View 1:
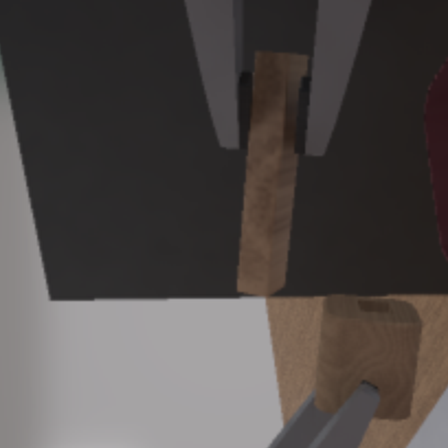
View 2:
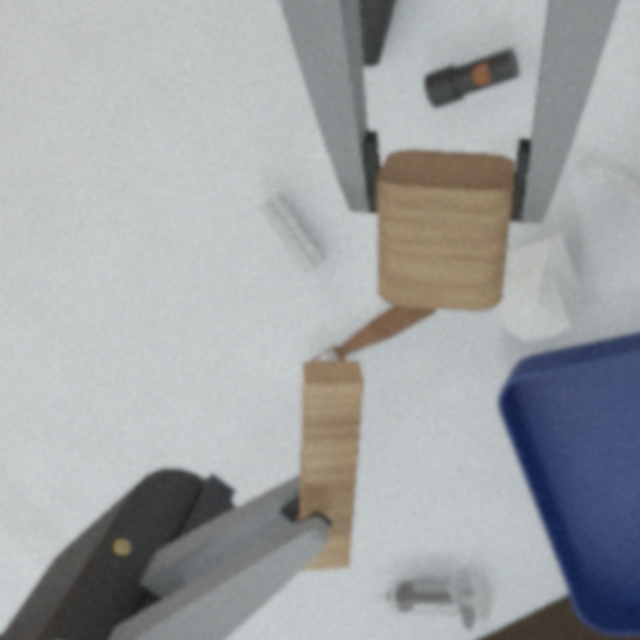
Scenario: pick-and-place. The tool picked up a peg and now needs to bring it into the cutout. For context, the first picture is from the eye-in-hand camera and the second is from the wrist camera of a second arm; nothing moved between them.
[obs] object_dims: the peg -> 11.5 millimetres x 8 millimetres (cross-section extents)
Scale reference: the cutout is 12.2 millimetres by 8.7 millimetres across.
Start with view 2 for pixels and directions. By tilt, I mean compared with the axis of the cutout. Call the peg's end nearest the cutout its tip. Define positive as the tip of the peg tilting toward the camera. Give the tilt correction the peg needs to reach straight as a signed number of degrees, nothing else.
-2
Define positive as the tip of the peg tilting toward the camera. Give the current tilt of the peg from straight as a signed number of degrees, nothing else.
2
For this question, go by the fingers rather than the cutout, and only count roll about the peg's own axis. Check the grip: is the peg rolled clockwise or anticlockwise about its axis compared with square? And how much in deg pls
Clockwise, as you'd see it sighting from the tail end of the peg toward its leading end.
Clockwise, 19 degrees
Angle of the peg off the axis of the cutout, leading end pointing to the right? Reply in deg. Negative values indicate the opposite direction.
4
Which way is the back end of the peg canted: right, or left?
It's canted left.
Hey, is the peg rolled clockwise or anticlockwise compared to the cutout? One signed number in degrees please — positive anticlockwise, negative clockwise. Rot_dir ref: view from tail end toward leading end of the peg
-18
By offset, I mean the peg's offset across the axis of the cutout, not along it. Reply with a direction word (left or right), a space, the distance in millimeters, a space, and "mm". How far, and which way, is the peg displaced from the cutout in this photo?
left 24.1 mm
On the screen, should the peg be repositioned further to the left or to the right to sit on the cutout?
It should be repositioned further to the right.
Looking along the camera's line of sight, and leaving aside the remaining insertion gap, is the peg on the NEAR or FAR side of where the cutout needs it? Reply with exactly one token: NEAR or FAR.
NEAR
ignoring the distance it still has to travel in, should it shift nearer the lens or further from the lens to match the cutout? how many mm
further from the lens, 26.3 mm
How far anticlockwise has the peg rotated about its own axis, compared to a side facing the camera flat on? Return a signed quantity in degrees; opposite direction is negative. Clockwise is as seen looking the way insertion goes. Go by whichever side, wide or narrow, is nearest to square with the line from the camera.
-8
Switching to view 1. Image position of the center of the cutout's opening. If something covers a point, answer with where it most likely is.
[375, 306]
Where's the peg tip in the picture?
[261, 288]
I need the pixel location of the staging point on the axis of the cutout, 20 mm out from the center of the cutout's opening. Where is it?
[383, 231]
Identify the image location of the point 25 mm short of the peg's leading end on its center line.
[270, 184]
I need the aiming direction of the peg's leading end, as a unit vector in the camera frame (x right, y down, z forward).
[-0.07, 0.94, 0.33]
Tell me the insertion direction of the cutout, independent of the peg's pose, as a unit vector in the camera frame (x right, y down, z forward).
[-0.06, 0.97, 0.25]
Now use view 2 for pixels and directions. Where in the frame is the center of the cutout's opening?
[450, 282]
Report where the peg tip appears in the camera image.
[332, 371]
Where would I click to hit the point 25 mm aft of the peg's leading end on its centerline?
[328, 467]
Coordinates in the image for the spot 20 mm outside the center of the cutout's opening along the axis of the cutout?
[445, 360]
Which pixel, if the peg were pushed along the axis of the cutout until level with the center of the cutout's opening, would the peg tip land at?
[331, 340]
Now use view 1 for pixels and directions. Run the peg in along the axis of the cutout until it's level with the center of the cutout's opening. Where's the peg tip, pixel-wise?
[259, 316]
